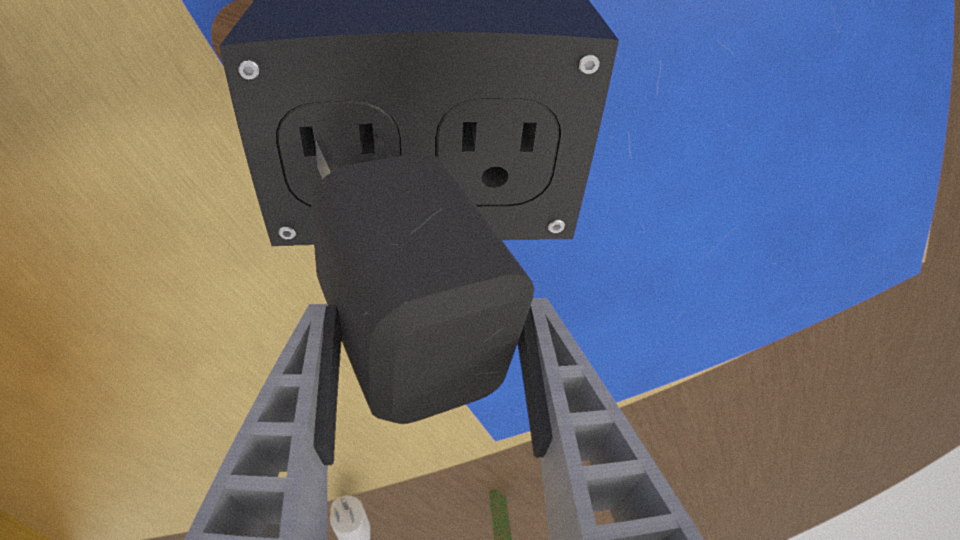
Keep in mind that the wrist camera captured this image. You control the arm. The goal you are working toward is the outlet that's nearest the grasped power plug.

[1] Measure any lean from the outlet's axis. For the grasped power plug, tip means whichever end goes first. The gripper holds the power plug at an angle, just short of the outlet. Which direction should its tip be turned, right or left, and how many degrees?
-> Right, 21 degrees
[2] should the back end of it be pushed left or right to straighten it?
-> left
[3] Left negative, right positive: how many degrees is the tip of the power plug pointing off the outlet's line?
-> -21°
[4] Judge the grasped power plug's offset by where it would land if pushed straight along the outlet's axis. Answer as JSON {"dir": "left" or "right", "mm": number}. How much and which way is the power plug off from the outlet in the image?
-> {"dir": "right", "mm": 2}
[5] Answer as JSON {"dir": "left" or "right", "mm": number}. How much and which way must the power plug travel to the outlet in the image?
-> {"dir": "left", "mm": 2}
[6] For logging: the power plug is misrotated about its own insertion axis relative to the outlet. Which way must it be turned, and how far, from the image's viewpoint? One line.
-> counterclockwise 7 degrees
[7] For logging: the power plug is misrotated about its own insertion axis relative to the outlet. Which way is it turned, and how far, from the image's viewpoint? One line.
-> clockwise 7 degrees
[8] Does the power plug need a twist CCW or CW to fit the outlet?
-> It needs a 7° twist CCW.
